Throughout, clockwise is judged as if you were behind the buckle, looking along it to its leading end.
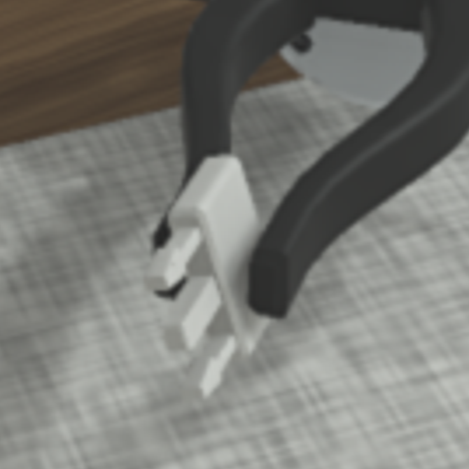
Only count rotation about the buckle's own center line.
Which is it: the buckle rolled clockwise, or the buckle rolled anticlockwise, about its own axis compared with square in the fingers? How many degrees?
Clockwise, 18 degrees

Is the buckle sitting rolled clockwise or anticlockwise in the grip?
Clockwise
